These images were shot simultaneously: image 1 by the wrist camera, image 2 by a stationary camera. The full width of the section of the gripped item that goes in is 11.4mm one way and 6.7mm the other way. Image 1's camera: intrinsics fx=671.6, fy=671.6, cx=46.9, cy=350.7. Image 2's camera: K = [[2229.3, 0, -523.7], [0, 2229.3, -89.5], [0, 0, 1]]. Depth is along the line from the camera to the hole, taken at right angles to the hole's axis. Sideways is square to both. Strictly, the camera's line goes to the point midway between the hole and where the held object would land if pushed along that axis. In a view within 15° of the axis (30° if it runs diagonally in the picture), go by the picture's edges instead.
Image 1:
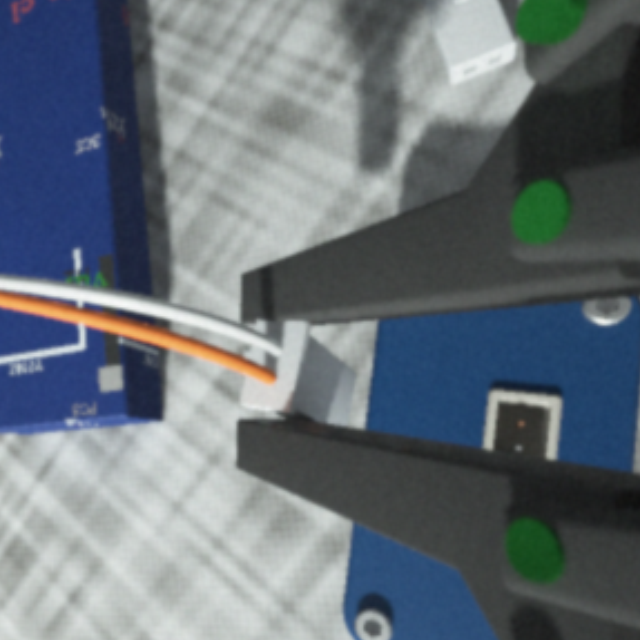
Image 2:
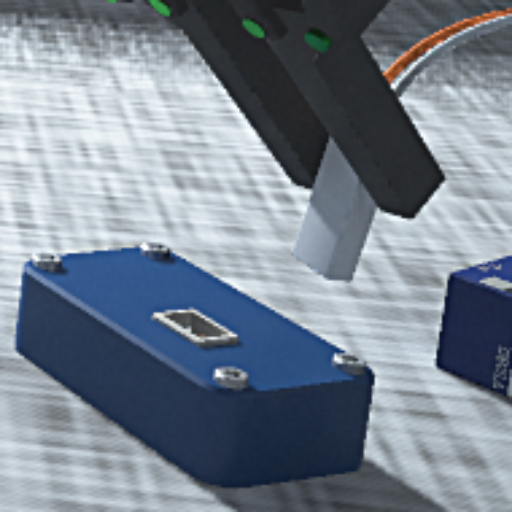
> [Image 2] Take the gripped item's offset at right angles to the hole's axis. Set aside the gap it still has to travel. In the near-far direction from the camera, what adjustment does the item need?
Move it nearer the camera.
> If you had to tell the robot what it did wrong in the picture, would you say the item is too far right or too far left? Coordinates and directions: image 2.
I'd say it's too far right.
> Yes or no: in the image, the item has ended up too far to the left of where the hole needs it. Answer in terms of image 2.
No
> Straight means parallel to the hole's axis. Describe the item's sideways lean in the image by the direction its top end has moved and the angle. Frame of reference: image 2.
Right, 9°
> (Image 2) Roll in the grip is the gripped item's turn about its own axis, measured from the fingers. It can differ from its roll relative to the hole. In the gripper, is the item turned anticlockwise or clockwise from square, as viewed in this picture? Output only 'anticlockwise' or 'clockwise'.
clockwise
